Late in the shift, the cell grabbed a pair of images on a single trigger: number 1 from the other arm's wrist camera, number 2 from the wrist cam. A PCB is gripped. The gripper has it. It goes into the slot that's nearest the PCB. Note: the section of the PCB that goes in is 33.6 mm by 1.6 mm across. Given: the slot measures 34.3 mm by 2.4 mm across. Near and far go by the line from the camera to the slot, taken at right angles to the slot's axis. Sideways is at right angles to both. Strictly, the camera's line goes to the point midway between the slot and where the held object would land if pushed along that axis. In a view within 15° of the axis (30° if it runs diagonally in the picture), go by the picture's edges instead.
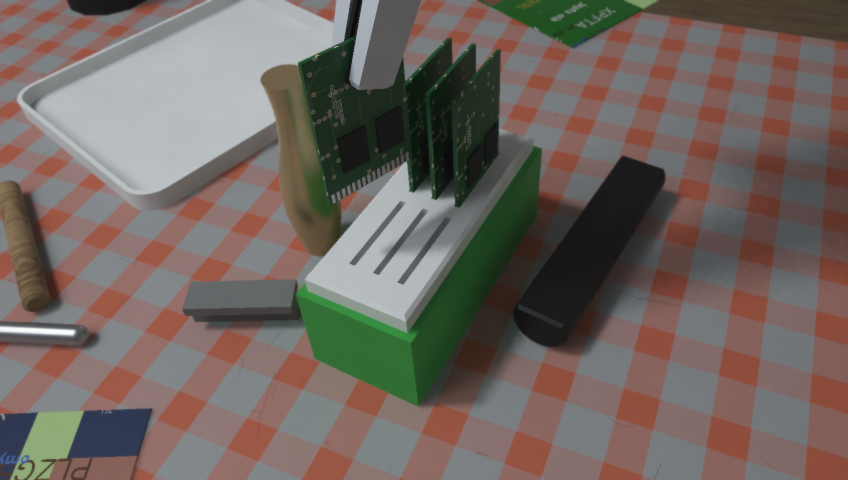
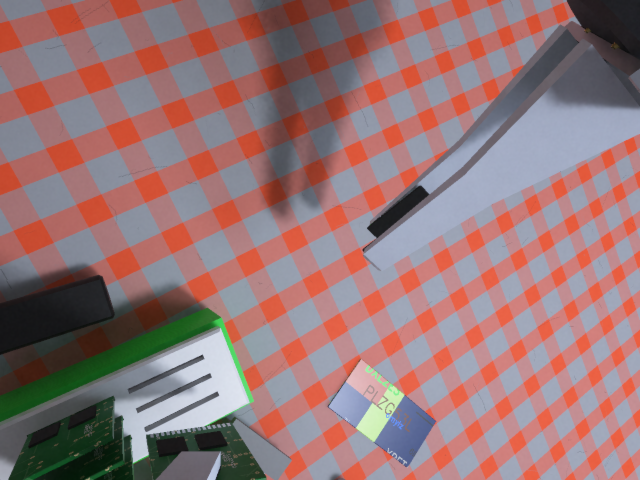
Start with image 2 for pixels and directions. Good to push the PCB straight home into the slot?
No. Roll the PCB 20.7 degrees anticlockwise, as seen from its back end. Then guide it straight in.
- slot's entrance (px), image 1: [378, 231]
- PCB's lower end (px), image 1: [371, 180]
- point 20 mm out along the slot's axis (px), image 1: [372, 189]
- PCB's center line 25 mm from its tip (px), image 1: [362, 118]
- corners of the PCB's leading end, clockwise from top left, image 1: [327, 203], [409, 156], [412, 158], [330, 206]
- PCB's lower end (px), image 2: [190, 430]
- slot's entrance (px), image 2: [182, 411]
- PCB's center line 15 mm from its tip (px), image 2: [195, 444]
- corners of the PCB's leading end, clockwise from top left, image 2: [146, 434], [231, 422], [231, 426], [146, 438]
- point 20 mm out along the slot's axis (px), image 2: [188, 426]
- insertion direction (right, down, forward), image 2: [-0.39, -0.01, 0.92]
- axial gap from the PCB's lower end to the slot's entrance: 23.9 mm
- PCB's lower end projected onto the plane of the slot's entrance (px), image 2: [182, 411]
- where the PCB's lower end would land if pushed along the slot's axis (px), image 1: [378, 231]
